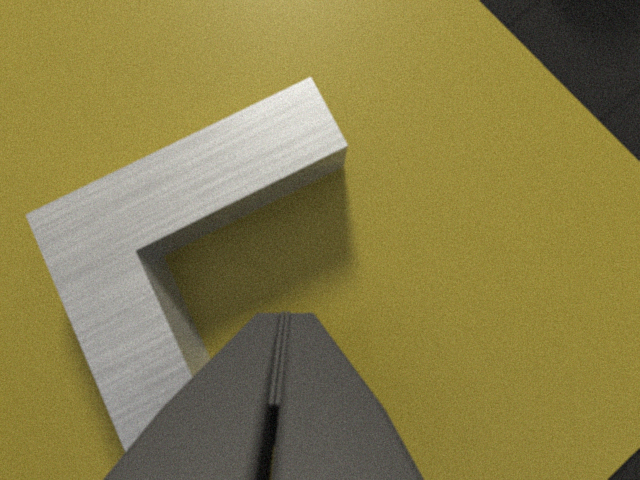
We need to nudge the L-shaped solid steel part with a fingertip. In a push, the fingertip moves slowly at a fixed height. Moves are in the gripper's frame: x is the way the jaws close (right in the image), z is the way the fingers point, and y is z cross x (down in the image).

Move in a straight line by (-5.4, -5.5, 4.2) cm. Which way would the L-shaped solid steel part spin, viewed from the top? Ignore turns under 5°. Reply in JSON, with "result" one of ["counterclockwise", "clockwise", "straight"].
{"result": "counterclockwise"}

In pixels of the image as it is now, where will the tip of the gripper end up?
(111, 103)

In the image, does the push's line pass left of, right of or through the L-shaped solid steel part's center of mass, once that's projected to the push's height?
Right of it
